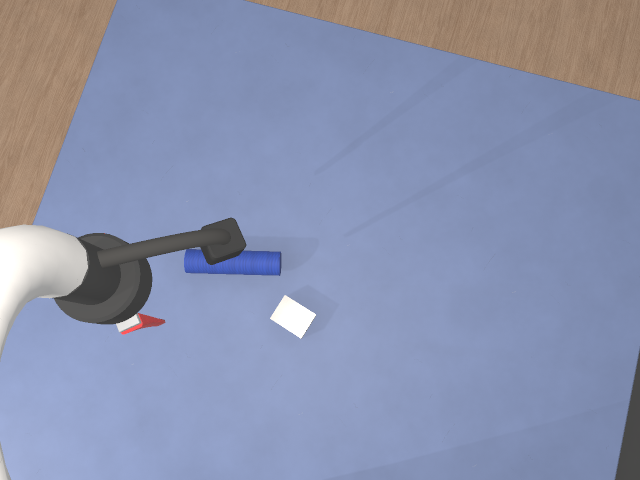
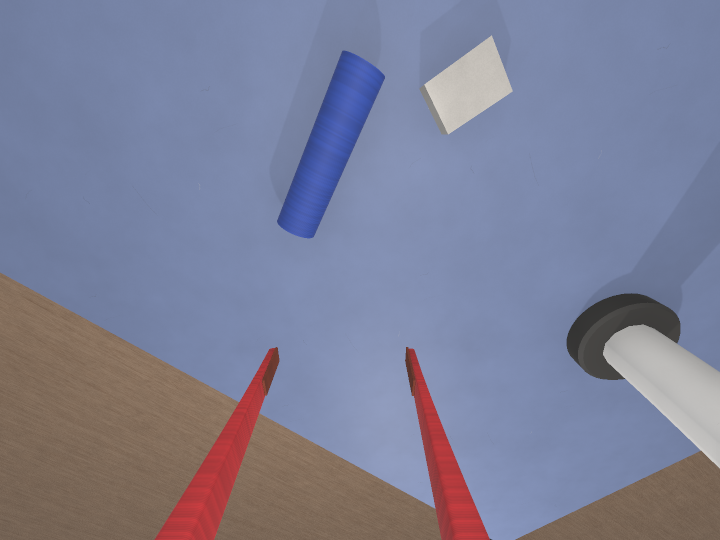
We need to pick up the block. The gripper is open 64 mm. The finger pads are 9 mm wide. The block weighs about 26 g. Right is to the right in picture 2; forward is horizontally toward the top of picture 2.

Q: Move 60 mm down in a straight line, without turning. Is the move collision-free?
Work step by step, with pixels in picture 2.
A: Path of the gripper's tip: [342, 353] to [347, 295]
Height above the table: 122 mm to 62 mm
Nothing is in the way.
Answer: Yes
